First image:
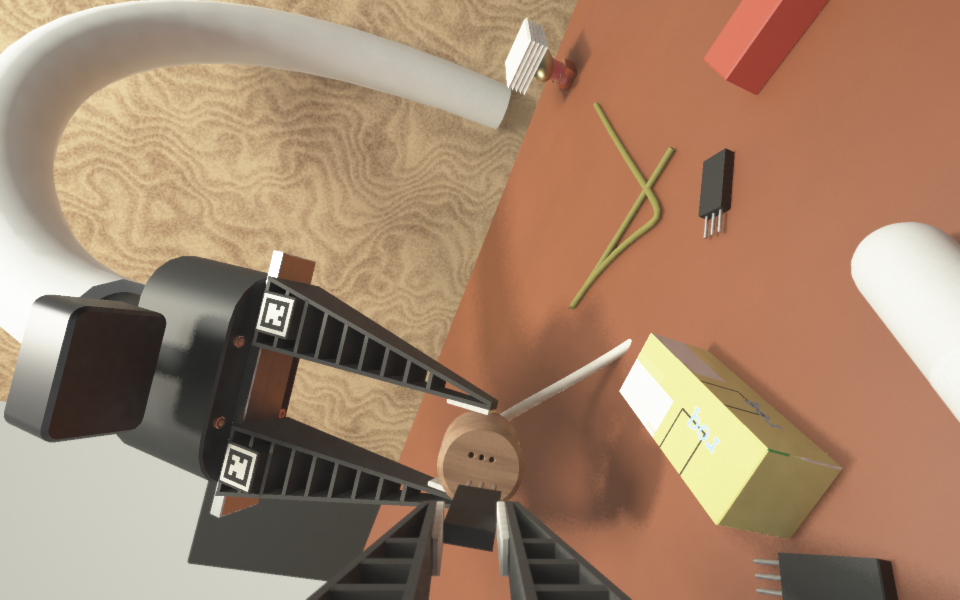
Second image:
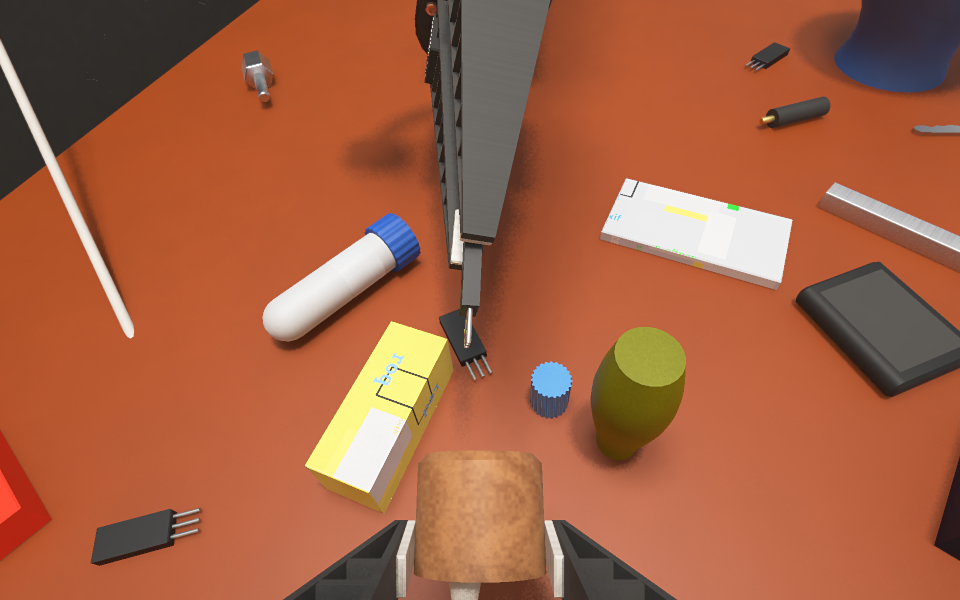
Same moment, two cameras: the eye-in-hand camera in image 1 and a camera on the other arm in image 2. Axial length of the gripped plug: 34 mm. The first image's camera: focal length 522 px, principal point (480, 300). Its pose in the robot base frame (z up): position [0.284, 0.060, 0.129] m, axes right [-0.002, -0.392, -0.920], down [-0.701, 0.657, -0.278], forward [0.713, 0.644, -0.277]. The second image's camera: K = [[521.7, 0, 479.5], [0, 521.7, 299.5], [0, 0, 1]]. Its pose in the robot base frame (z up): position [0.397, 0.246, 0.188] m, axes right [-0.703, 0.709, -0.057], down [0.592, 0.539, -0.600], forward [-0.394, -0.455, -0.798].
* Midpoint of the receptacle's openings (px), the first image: (481, 457)
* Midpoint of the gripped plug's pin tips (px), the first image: (482, 484)
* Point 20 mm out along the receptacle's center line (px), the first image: (482, 475)
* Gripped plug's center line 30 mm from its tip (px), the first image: (469, 529)
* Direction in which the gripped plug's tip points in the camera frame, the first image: [0.10, 0.01, 1.00]
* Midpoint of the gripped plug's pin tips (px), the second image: (467, 345)
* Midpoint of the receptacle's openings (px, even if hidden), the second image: (466, 454)
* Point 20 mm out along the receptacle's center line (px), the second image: (466, 372)
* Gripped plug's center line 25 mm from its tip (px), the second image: (471, 254)
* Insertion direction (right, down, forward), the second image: [0.00, 0.94, -0.35]
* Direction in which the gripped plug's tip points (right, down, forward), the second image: [-0.04, 0.96, -0.26]
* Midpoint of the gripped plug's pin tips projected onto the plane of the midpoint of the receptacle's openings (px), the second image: (466, 454)
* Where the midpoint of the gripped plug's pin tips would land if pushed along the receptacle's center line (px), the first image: (481, 457)
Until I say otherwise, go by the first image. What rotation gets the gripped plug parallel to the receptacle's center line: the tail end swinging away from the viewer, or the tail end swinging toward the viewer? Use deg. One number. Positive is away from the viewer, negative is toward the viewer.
-1
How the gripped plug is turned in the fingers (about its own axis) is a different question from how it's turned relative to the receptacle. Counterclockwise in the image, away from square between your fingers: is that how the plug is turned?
No
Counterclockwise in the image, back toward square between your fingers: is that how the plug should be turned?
Yes
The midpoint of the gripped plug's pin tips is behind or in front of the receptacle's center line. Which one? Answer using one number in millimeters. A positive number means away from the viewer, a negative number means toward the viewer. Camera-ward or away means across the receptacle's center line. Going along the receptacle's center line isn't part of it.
0.1
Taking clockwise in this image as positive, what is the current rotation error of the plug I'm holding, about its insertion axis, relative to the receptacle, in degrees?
-6°
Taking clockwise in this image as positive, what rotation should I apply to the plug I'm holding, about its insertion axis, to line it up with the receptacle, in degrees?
+6°
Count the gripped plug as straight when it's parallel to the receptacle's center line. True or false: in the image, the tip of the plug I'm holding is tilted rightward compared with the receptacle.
True
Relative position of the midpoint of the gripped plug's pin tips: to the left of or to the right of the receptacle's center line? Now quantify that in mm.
0.0 mm
